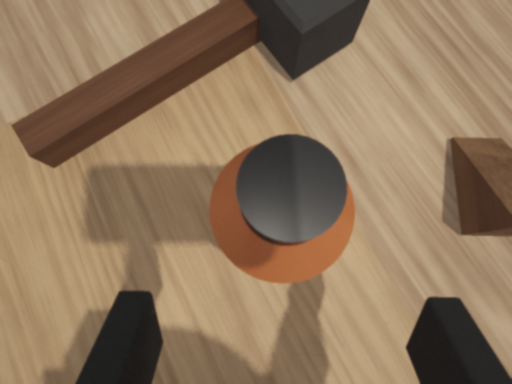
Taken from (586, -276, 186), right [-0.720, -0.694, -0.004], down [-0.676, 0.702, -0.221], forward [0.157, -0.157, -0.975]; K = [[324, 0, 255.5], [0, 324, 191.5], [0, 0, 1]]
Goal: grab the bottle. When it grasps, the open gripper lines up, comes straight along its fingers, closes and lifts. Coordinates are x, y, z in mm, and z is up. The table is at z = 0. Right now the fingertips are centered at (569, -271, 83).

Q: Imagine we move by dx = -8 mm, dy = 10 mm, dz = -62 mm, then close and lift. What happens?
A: The fingers miss it, and close on air.

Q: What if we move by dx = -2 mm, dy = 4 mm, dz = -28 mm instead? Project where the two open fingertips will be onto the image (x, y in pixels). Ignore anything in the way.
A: (174, 318) and (376, 322)

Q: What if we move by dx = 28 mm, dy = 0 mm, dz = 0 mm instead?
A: (98, 252) and (343, 257)
